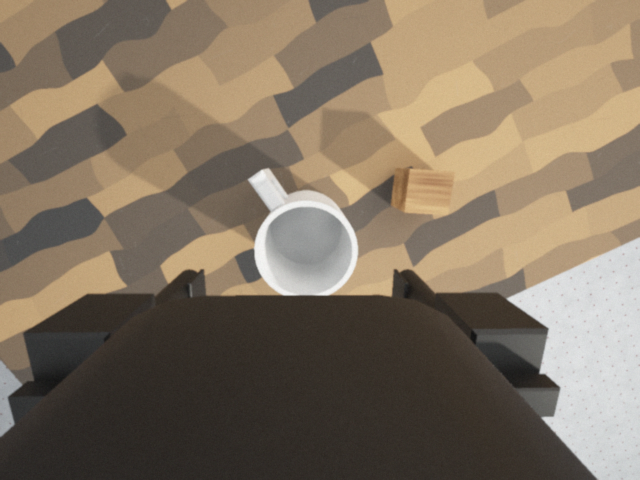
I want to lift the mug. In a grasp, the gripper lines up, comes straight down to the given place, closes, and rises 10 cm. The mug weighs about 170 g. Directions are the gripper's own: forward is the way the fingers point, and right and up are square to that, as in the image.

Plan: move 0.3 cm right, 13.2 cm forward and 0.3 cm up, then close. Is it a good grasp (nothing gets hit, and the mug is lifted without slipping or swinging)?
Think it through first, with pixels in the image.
Open fingertips: (258, 223) and (353, 223)
Their height above the table: 3.2 cm
Way in: clear.
The fingers overlap it by 4.4 cm from their tips.
Width at the pads: 7.1 cm
Once gripped, the pads press on it head-on.
Weight: about 170 g
Center of mass: (302, 231), 0.8 cm horizontally from the middle of where it's gripped
The pads can hold that.
Answer: Yes

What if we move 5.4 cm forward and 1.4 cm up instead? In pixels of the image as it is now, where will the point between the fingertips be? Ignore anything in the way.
(301, 231)

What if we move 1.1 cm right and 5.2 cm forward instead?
(320, 255)
